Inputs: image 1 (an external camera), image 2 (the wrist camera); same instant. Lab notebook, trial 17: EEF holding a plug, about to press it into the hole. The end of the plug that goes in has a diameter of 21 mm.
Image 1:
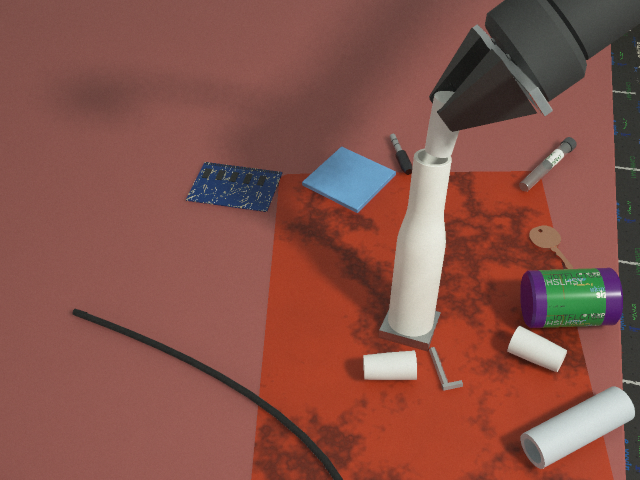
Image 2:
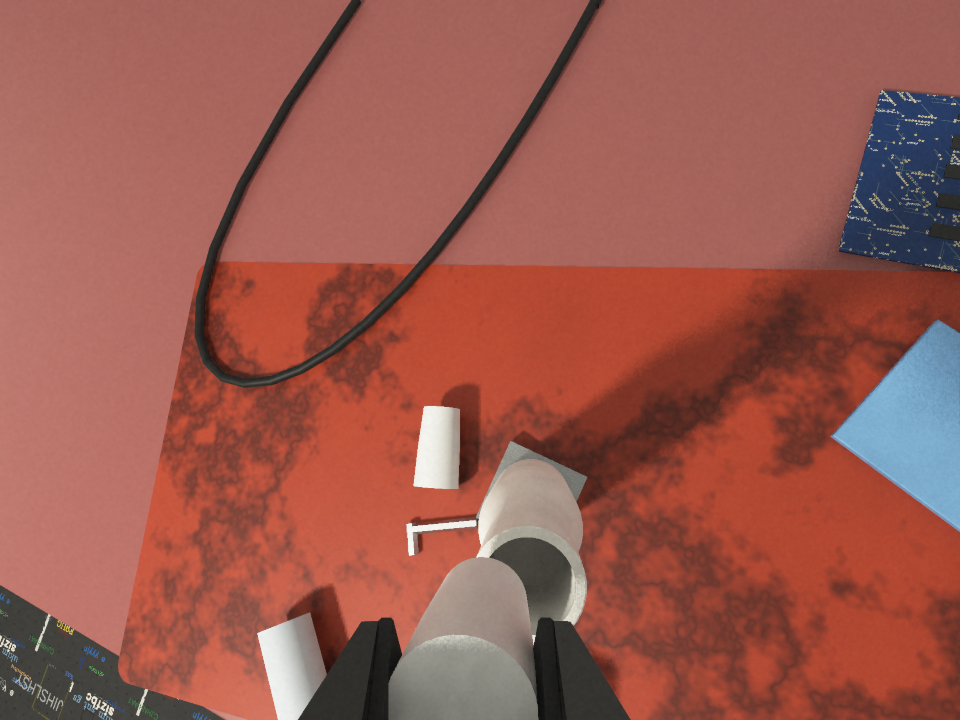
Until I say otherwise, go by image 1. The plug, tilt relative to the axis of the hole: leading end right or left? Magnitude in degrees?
Left, 5.3 degrees
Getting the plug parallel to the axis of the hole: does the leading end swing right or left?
Right
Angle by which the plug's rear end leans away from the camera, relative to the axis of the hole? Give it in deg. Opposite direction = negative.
1.6
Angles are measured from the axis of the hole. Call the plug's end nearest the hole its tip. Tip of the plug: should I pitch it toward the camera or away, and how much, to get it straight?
Away, 1.6°
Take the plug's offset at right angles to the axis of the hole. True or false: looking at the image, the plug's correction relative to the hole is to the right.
False
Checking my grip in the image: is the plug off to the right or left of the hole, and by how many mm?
Right, 3.1 mm
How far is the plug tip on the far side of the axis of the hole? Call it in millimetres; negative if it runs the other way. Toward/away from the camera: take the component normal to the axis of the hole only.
-8.8
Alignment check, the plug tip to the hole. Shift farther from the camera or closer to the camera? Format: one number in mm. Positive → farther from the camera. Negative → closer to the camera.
8.8
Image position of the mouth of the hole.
[432, 157]
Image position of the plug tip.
[438, 151]
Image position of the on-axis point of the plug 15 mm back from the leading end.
[443, 131]
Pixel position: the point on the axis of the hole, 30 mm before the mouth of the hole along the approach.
[438, 118]
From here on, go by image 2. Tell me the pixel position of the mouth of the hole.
[528, 585]
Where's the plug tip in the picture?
[483, 601]
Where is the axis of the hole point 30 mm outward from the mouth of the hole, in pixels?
[526, 634]
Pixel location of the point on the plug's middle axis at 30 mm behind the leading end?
[467, 677]
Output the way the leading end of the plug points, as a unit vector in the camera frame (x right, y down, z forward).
[0.09, 0.01, 1.00]
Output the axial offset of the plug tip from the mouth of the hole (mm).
9.9 mm
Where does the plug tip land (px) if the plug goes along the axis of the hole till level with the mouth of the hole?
[486, 587]
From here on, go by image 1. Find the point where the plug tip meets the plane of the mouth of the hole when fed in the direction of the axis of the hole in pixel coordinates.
[436, 163]
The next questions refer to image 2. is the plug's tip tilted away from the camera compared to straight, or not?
no
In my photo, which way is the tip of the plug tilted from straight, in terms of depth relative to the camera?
Toward the camera
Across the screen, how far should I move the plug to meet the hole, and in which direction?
9.1 mm to the right
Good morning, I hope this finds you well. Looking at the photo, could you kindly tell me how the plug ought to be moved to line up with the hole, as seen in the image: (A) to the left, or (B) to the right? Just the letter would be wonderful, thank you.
B
